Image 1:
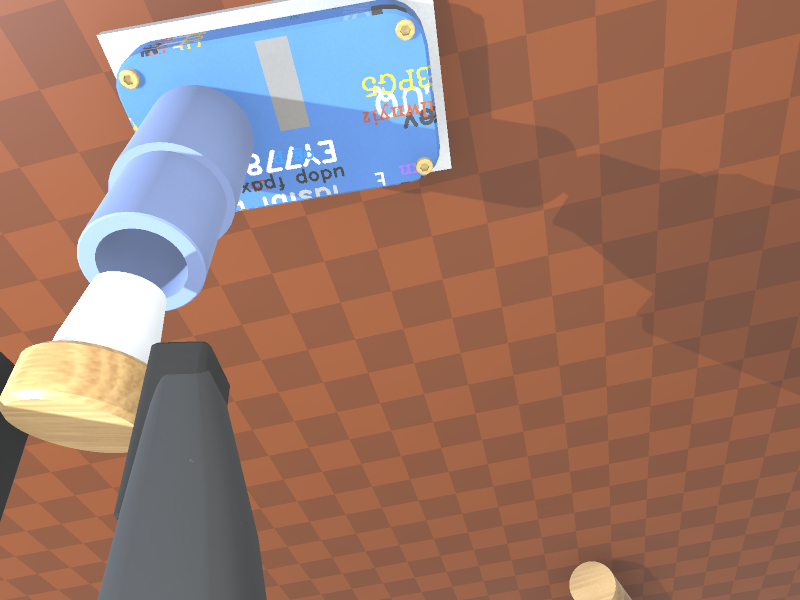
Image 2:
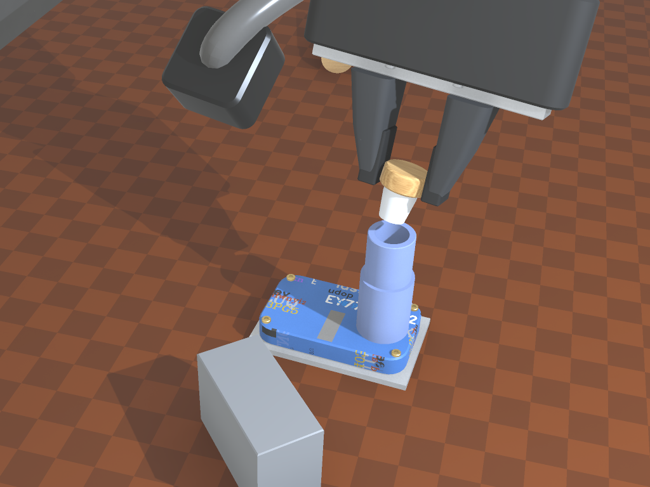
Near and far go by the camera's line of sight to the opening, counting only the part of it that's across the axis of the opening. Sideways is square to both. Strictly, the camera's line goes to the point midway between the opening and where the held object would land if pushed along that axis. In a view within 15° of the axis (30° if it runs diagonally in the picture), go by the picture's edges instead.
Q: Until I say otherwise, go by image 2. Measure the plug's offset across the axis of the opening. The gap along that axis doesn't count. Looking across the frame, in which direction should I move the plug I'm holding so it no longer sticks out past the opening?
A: To the right.

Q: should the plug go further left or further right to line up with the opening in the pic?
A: further right

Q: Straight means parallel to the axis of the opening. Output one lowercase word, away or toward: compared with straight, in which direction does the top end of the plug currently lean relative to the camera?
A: away

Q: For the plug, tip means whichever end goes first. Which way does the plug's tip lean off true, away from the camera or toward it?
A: Toward

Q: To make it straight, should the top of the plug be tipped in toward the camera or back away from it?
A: It should be tipped 13.3 degrees in toward the camera.

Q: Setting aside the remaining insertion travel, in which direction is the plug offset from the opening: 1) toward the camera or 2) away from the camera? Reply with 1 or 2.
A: 1

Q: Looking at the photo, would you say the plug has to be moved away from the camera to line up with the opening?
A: Yes

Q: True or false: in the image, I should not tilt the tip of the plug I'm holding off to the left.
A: True

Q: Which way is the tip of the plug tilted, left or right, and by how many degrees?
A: Left, 12.6 degrees

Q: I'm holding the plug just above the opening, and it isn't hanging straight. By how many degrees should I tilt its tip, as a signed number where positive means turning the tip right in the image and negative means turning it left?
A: 12.6°
